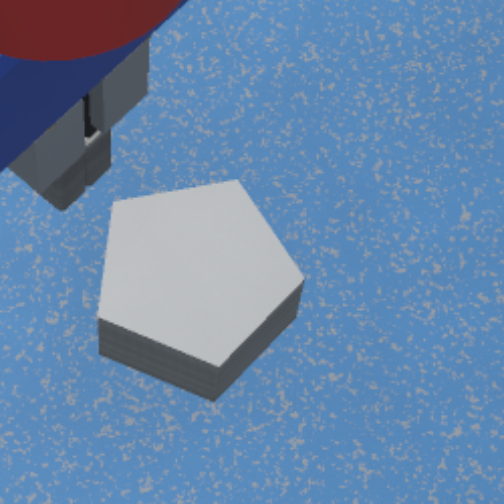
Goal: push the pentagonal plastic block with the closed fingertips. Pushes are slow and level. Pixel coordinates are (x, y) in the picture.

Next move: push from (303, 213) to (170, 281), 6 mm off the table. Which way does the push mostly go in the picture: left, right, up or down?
left

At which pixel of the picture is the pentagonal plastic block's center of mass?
(192, 287)

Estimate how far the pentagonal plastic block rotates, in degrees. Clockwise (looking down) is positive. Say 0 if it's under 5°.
-29
